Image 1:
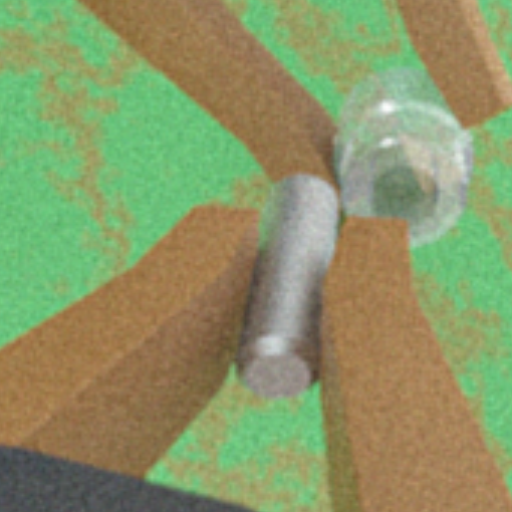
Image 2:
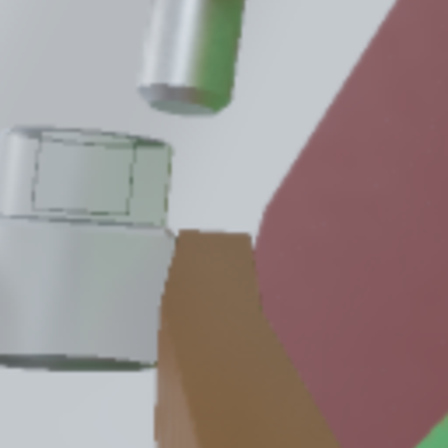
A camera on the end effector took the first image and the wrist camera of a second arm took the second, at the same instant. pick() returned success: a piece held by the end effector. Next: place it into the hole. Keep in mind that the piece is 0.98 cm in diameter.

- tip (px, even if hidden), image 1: [302, 198]
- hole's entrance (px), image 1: [404, 196]
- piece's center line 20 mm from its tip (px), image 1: [289, 292]
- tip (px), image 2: [182, 109]
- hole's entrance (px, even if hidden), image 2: [88, 138]
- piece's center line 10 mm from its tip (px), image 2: [196, 17]
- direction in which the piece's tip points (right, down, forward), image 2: [-0.10, 0.96, -0.27]
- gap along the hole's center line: 2.8 mm
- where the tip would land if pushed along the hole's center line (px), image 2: [179, 135]
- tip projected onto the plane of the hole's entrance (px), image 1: [304, 188]
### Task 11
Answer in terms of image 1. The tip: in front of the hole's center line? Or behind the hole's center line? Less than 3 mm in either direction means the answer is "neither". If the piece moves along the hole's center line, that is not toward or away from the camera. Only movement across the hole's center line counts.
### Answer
neither
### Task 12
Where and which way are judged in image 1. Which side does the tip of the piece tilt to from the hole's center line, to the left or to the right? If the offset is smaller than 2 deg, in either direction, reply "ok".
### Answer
ok
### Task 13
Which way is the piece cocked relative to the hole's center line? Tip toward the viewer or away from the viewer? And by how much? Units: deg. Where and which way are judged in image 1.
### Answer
5 deg toward
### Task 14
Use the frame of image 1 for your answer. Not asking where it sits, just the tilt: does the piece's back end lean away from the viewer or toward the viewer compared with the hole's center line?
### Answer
away
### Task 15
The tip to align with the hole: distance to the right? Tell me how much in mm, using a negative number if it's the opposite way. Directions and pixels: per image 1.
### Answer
14.2
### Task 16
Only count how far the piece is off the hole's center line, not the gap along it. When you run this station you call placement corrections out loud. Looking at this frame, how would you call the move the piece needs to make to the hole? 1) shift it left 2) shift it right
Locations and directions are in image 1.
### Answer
2
